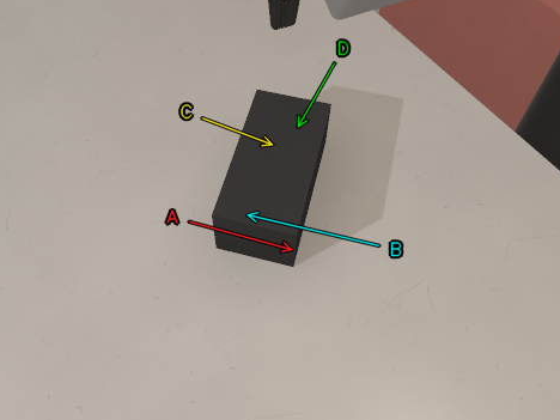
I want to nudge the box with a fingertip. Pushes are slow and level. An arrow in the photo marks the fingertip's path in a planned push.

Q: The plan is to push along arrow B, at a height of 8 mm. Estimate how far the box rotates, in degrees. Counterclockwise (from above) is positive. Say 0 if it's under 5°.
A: -39
